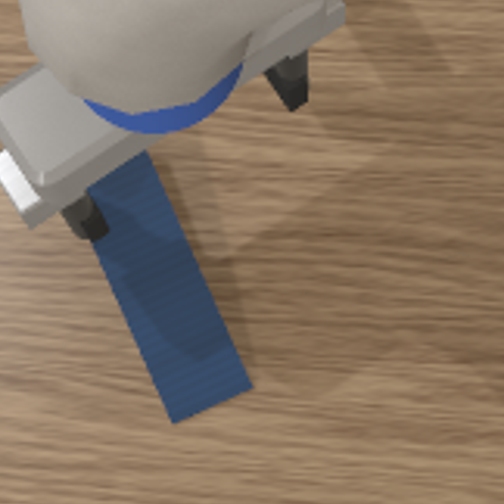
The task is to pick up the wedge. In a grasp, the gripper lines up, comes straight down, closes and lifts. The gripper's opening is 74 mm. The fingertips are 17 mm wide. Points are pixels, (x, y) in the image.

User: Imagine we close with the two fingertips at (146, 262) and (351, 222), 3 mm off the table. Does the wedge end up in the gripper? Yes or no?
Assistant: No
